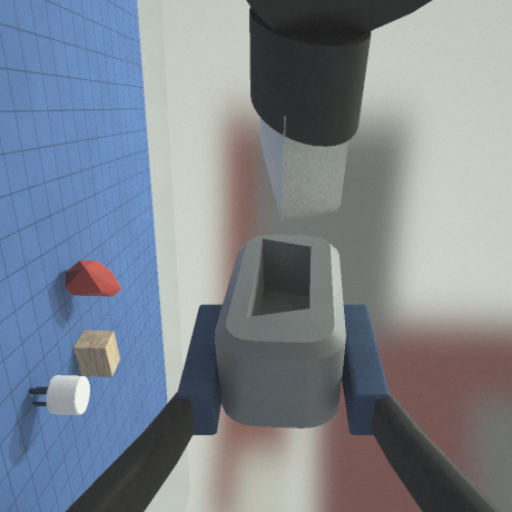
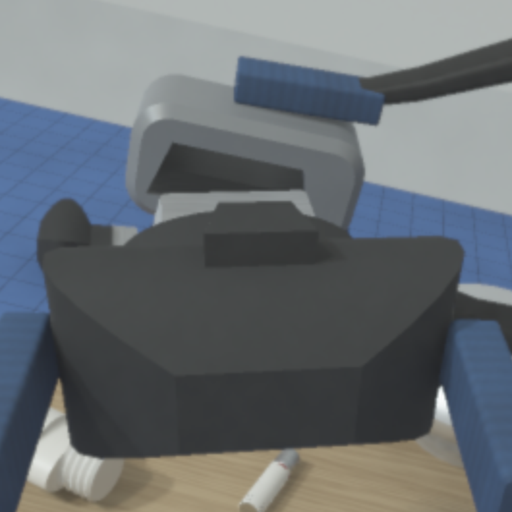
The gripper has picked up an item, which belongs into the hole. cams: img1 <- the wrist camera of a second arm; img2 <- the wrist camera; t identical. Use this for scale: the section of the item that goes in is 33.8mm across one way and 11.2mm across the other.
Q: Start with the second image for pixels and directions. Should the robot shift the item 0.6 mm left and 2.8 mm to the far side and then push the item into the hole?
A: No. Tilt the item's rear end 6° left, pivoting on its tip. Twist it 11° clockwise, as seen from its rear end. Then make that move, and push it straight in.
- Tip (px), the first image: (297, 180)
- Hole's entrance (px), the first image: (282, 273)
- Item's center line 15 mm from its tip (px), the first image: (301, 100)
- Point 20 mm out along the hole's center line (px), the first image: (282, 187)
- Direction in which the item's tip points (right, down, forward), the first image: [-0.03, 0.74, 0.68]
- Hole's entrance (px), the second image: (232, 183)
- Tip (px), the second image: (233, 218)
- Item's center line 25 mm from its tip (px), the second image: (245, 284)
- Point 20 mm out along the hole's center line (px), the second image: (230, 227)
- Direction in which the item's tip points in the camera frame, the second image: [-0.12, -0.58, 0.80]
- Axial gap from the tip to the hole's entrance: 21.5 mm
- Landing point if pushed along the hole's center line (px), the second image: (236, 171)
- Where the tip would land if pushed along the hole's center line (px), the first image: (295, 274)
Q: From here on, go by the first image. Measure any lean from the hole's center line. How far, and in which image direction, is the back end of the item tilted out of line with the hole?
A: 2° to the right
